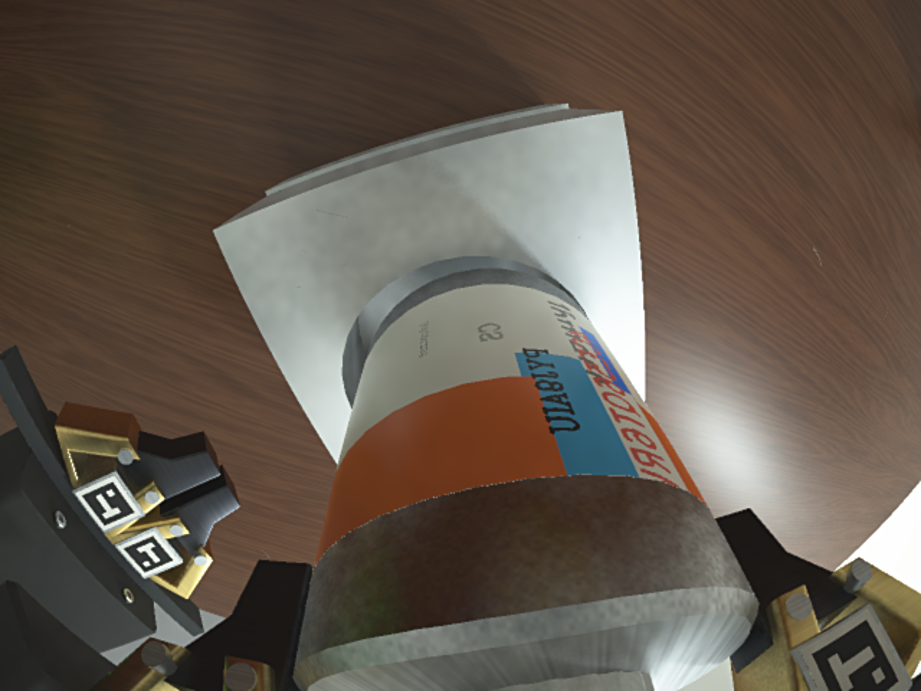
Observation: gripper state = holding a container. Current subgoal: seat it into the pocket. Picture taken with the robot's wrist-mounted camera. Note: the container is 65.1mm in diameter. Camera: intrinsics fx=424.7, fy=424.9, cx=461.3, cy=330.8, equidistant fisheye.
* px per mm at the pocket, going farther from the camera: 2.9

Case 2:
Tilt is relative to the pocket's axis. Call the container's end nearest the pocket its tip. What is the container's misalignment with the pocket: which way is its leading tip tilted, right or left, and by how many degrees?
Right, 1.5 degrees

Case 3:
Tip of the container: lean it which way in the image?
Left
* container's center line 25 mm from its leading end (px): (494, 439)
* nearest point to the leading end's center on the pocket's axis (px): (472, 383)

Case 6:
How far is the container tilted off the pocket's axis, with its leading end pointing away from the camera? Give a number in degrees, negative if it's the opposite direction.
2.3

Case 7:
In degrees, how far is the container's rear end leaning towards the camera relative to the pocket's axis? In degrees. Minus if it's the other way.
2.3

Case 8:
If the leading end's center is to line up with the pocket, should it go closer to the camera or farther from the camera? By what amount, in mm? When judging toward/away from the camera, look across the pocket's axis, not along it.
0.8 mm farther
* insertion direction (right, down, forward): [-0.08, -0.49, 0.87]
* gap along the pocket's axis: 1.6 mm
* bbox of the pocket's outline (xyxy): [342, 257, 596, 468]
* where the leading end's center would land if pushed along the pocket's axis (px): (484, 375)
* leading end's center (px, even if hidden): (484, 379)
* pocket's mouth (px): (472, 380)
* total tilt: 2.8 degrees
